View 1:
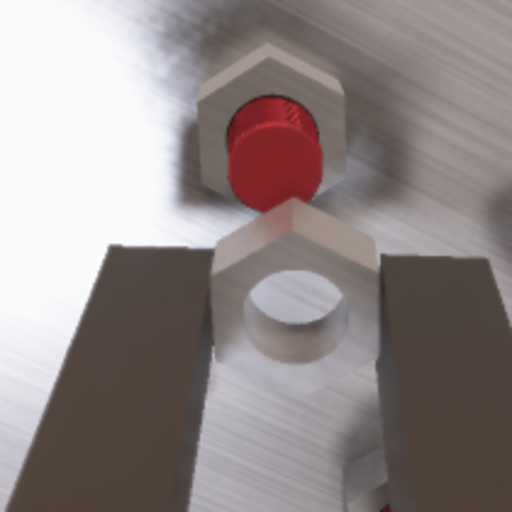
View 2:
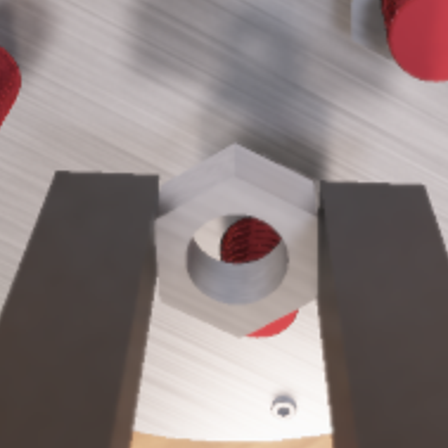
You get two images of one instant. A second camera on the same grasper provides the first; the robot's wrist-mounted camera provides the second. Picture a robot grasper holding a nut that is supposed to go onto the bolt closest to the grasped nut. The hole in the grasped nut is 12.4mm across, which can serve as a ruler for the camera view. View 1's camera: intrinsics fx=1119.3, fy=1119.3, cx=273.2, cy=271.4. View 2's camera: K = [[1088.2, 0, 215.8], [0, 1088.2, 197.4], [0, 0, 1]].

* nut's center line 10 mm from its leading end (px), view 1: (295, 317)
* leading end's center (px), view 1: (296, 279)
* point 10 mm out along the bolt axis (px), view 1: (278, 195)
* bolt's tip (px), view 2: (256, 305)
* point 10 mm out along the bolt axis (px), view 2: (252, 351)
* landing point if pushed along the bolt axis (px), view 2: (238, 217)
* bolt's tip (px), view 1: (275, 170)
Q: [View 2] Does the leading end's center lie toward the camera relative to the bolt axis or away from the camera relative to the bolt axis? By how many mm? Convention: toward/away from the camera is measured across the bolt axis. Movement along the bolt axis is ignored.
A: toward, 13.5 mm
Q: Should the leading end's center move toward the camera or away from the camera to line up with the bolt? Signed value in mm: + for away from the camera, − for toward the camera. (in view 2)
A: 13.5
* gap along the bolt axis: 1.1 mm
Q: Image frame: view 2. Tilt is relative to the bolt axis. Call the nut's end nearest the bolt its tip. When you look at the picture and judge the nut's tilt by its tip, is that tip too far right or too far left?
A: The tip is too far left.
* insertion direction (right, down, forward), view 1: [-0.03, -0.37, 0.93]
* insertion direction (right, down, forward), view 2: [0.09, -0.50, 0.86]
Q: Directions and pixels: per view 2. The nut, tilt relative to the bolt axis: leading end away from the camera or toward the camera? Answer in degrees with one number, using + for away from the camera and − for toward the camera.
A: 4
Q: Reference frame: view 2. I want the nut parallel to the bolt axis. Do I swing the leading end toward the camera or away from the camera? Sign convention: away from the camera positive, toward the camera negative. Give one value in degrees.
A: -4
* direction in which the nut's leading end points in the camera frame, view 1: [0.03, -0.43, 0.90]
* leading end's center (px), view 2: (237, 221)
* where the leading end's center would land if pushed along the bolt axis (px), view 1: (295, 276)
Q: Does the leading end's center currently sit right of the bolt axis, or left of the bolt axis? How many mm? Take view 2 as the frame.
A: left, 3.6 mm
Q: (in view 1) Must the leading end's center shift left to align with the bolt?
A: yes
